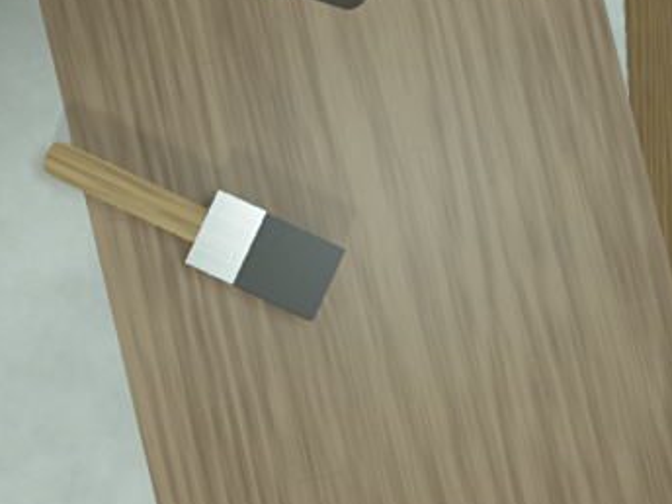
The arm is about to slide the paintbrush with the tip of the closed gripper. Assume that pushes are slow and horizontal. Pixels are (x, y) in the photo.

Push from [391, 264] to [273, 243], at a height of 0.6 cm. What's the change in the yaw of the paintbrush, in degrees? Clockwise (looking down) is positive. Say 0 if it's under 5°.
0
